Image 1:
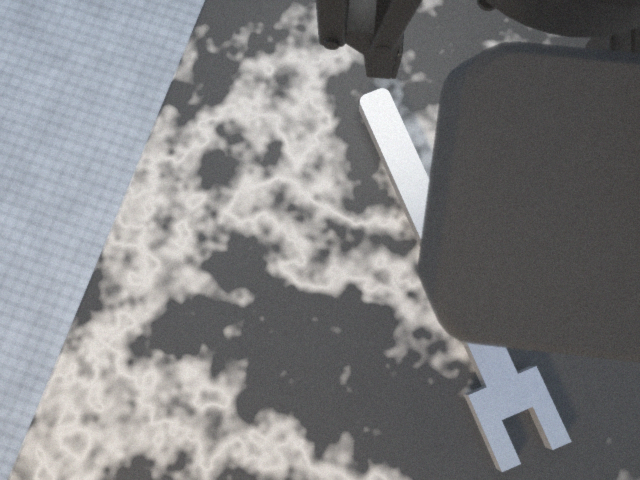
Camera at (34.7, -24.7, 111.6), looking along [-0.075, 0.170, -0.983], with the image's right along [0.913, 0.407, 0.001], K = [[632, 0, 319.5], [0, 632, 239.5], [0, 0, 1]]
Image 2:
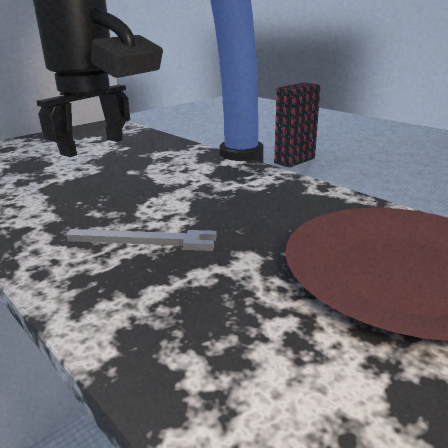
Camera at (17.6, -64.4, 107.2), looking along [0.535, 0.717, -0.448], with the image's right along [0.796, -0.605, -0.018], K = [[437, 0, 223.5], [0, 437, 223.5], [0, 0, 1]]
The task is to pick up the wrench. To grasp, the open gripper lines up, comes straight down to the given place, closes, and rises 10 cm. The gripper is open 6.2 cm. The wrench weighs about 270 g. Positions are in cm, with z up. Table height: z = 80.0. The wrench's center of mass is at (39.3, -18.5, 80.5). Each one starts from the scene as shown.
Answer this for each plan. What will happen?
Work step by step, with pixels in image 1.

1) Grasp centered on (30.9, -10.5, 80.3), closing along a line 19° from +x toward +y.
Open fingertips: (304, 76) and (421, 86)
Their height above the table: 0.3 cm
Way in: clear.
The fingers overlap it by 0.6 cm from their tips.
They only catch its edge, so the first finger pushes it aside.
Answer: A finger catches its edge, and pushes it aside.

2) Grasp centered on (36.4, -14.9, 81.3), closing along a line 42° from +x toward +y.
Open fingertips: (370, 209) and (488, 172)
Their height above the table: 1.3 cm
Way in: clear.
Between the pads: nothing. They close 0.3 cm short of it.
Answer: The fingers miss it, and close on air.

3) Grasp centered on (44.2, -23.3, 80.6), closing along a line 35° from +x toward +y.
Open fingertips: (450, 428) and (576, 401)
Their height above the table: 0.6 cm
Way in: clear.
The fingers overlap it by 0.4 cm from their tips.
Width at the pads: 3.9 cm
Once gripped, the pads press on it about 10° from head-on.
Weight: about 270 g
Center of mass: (455, 282), 6.7 cm horizontally from the middle of where it's gripped
That's more twist than the pads can resist.
Answer: It swings in the fingers, since they grip too far from its center of mass.

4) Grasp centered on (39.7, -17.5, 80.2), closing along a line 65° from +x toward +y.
Open fingertips: (423, 308) and (513, 228)
Their height above the table: 0.2 cm
Way in: clear.
The fingers overlap it by 0.7 cm from their tips.
Width at the pads: 2.1 cm
Once gripped, the pads press on it head-on.
Weight: about 270 g
Center of mass: (455, 282), 0.1 cm horizontally from the middle of where it's gripped
The pads can hold that.
Answer: It's held firmly, and lifts cleanly.

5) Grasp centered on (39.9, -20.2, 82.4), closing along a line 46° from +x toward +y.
Open fingertips: (399, 342) and (522, 291)
Their height above the table: 2.4 cm
Way in: clear.
Between the pads: nothing. They close 1.4 cm short of it.
Answer: The fingers miss it, and close on air.
